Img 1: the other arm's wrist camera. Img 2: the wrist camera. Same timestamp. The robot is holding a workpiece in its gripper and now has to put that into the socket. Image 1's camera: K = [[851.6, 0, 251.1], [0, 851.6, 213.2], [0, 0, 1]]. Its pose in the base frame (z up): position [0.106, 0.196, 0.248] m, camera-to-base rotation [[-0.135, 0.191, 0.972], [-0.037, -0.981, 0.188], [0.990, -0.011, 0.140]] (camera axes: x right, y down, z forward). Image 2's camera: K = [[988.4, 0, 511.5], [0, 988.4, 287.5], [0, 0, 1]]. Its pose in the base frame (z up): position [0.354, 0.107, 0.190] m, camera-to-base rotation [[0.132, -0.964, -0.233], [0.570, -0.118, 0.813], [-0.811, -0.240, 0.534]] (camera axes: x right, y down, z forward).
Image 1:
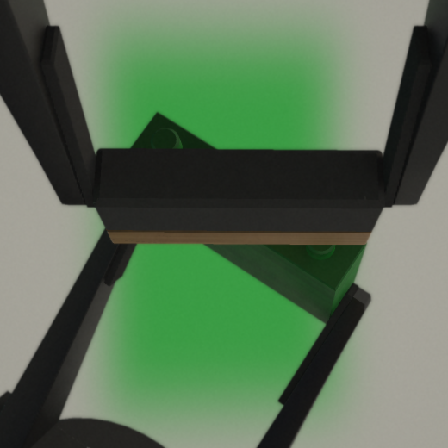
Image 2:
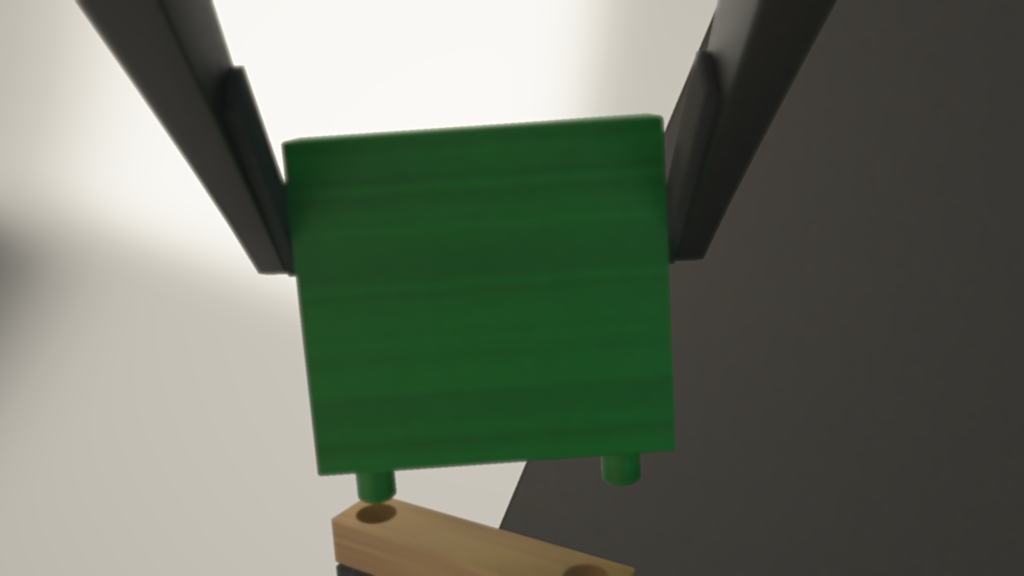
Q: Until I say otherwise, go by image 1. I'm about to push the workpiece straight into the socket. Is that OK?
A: Not yet. Tilt the workpiece's back end 3.7° to the left and 2.9° toward the viewer, pivoting on its leading end. Turn it 33.9° clockwise, as seen from its back end. Shift the workpiece 8.5 mm toward the viewer. Then push it straight in.
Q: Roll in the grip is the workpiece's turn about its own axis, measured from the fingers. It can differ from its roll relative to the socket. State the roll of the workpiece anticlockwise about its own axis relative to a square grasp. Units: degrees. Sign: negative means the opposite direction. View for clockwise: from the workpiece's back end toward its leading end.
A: 0.0
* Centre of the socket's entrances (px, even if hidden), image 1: (239, 217)
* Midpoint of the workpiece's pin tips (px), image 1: (241, 188)
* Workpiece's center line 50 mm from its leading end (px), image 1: (253, 243)
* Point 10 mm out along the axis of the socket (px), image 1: (239, 232)
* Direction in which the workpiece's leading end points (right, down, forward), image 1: [-0.05, -0.27, -0.96]
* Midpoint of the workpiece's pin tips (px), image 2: (499, 488)
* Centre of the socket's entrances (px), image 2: (474, 543)
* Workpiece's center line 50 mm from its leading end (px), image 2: (477, 189)
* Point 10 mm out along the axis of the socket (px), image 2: (470, 486)
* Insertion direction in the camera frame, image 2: [0.04, 0.96, 0.27]
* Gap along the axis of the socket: 5.7 mm
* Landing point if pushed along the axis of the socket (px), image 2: (501, 519)
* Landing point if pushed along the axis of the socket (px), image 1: (241, 179)
